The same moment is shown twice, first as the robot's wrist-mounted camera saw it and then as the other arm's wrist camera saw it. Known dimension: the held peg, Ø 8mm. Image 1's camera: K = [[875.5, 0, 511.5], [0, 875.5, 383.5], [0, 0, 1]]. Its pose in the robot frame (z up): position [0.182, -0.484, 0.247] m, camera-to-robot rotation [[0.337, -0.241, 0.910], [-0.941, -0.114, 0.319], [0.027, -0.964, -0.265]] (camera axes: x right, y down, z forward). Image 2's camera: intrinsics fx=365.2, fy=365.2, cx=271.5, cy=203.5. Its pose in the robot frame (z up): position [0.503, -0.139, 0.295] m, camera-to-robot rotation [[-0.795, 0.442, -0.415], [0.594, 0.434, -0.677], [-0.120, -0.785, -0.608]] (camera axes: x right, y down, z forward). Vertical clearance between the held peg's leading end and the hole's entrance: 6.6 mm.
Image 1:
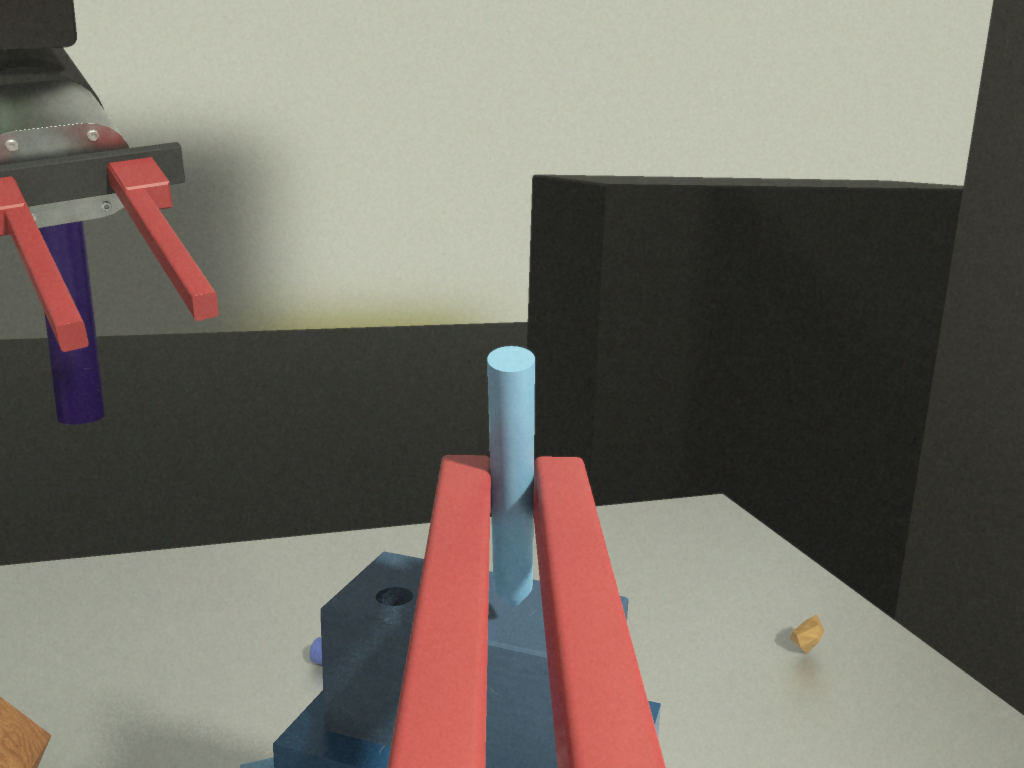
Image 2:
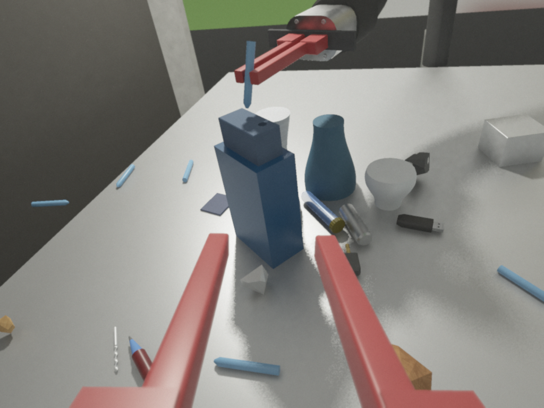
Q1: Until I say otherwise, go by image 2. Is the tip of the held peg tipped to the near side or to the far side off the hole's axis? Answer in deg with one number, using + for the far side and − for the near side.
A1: -14

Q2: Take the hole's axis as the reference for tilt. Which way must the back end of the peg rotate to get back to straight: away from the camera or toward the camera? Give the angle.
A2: Toward the camera, 14°

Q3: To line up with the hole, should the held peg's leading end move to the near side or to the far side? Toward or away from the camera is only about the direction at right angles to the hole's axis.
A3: near side

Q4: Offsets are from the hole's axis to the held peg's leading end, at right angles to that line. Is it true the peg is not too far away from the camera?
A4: No

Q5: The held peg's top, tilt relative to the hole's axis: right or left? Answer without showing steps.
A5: right
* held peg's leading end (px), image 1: [513, 601]
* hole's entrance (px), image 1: [394, 596]
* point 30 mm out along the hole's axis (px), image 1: [393, 469]
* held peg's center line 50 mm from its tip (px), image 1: [511, 403]
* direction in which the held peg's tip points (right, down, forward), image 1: [0.01, 0.82, 0.57]
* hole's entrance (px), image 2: [262, 124]
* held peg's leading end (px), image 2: [247, 108]
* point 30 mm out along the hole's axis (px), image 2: [257, 92]
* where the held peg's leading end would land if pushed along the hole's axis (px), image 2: [248, 114]
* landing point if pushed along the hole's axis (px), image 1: [512, 629]

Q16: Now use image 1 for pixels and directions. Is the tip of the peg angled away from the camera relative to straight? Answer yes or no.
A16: yes
